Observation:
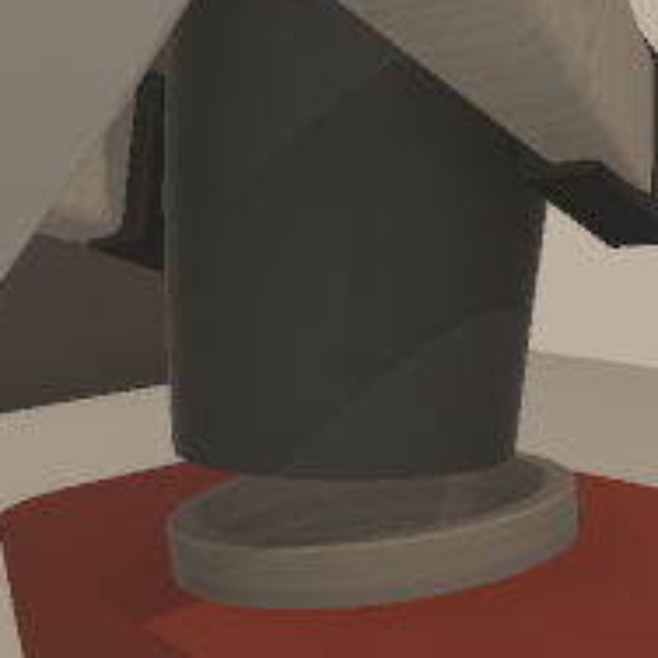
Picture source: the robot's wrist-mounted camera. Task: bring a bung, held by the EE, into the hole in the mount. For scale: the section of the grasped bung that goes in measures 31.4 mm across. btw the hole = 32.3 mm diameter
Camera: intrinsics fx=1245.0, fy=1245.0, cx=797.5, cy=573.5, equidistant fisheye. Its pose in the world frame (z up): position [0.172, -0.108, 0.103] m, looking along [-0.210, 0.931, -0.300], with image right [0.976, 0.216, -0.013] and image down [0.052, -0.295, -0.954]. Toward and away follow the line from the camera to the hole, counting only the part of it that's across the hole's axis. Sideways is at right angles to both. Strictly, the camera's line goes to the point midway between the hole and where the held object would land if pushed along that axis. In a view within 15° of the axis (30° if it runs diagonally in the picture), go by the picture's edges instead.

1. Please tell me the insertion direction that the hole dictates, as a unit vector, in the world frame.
[0.00, 0.00, -1.00]

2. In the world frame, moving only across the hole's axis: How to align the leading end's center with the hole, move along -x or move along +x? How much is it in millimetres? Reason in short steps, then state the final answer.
Move right ≈ 1.8 mm, along [0.84, 0.55, 0.00]
Move farther from the camera ≈ 6.9 mm, along [-0.55, 0.84, 0.00]
x: 1.8 × 0.84 + 6.9 × -0.55 = -2.3 mm
So: -x, 2.3 mm

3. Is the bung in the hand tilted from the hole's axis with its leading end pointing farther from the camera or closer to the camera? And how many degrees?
0°

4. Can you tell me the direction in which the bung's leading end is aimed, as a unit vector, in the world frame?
[-0.10, -0.07, -0.99]

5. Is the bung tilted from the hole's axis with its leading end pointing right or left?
Left

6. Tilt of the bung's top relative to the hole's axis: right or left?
Right

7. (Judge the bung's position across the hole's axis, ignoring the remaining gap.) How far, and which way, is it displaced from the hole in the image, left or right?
1.8 mm left

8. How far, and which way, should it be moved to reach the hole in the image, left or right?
1.8 mm right

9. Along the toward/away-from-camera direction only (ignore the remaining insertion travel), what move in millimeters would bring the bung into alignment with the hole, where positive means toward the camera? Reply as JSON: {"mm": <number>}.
{"mm": -6.9}

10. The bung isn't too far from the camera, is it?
No, it isn't.
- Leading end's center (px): [344, 445]
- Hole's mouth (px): [369, 489]
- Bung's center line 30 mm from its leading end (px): [365, 79]
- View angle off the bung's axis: 80°
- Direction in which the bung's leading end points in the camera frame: [-0.09, 0.96, 0.25]
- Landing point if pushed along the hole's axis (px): [351, 509]
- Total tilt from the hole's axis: 7°
